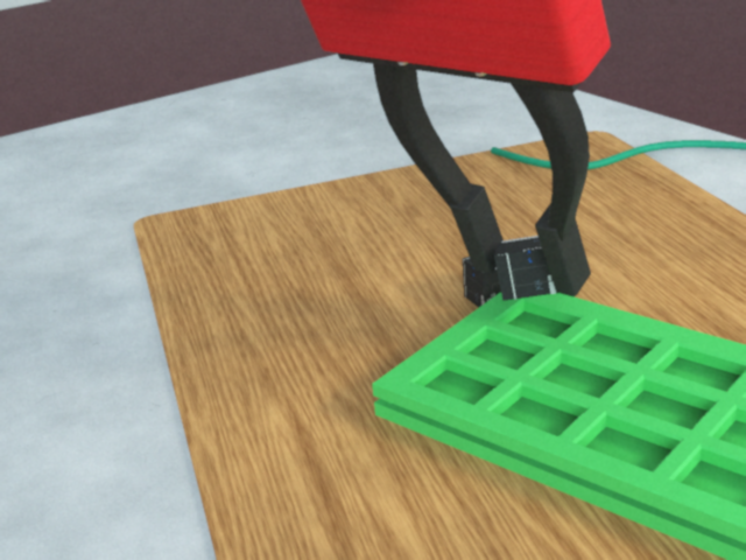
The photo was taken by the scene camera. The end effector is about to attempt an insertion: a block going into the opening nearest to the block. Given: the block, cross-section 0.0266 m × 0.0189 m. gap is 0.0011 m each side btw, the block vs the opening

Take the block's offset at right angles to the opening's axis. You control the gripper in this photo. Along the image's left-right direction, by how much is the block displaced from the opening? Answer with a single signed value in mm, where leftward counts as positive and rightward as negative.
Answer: +1.5 mm
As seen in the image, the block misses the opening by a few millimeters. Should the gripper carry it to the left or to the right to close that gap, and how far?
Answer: To the right, 1.5 mm
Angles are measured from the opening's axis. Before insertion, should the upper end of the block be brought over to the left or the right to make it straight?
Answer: right
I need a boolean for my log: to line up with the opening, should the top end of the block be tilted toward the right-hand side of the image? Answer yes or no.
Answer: yes
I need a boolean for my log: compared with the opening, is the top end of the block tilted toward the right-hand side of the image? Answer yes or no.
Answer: no
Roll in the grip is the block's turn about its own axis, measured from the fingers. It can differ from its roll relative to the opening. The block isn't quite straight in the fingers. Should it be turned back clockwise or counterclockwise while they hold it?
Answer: It should be turned back clockwise, 31 degrees.
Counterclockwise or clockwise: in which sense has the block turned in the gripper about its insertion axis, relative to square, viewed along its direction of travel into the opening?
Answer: Counterclockwise
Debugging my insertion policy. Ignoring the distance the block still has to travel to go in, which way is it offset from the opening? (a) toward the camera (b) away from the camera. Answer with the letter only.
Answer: b
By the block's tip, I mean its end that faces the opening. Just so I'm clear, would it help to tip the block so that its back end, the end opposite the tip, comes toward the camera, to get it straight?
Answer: Yes
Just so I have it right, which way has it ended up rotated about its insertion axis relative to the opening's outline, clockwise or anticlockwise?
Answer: Anticlockwise
